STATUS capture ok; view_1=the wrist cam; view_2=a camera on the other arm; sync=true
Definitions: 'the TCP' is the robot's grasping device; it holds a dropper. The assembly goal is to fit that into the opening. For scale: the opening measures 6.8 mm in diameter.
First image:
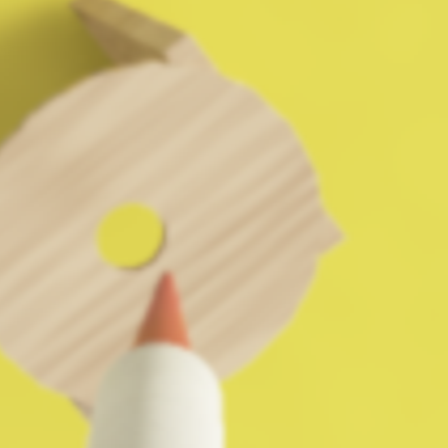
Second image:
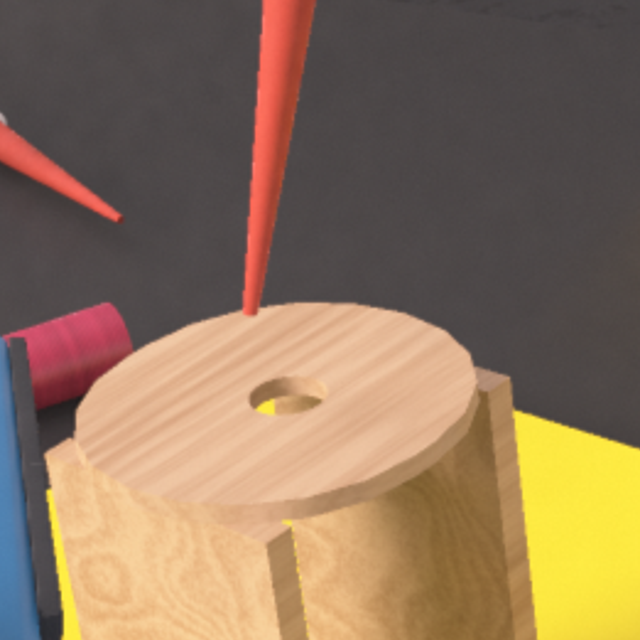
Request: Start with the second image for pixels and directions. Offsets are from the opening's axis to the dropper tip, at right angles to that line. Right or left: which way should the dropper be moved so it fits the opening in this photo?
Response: right
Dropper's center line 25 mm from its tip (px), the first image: (162,329)

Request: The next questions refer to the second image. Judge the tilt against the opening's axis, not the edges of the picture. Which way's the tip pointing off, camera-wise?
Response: Away from the camera.
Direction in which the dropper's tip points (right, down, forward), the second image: [-0.05, 0.90, 0.44]
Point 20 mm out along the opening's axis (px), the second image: (256,182)
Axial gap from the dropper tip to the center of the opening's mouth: 7.1 mm
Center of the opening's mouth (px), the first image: (131,237)
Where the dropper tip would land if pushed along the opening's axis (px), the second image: (261,386)
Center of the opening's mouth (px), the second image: (287,395)
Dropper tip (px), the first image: (166,277)
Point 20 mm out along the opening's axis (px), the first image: (180,283)
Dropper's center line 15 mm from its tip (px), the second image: (270,152)
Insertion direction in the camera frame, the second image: [0.19, 0.90, 0.39]

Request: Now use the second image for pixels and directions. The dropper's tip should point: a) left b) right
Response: b

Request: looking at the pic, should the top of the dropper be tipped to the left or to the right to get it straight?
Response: left
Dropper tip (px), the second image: (250,313)
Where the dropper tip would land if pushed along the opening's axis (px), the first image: (149,261)

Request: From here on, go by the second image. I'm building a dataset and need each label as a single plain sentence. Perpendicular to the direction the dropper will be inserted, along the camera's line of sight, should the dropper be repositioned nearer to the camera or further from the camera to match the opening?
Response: It should be repositioned nearer to the camera.

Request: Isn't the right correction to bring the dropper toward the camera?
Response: Yes

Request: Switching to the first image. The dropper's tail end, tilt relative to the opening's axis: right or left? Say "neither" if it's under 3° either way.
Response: Left

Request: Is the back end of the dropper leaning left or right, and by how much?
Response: Left, 13.9°

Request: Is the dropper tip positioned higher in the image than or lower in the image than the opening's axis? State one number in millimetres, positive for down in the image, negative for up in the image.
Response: +2.4

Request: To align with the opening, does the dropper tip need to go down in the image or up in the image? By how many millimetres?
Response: 2.4 mm up
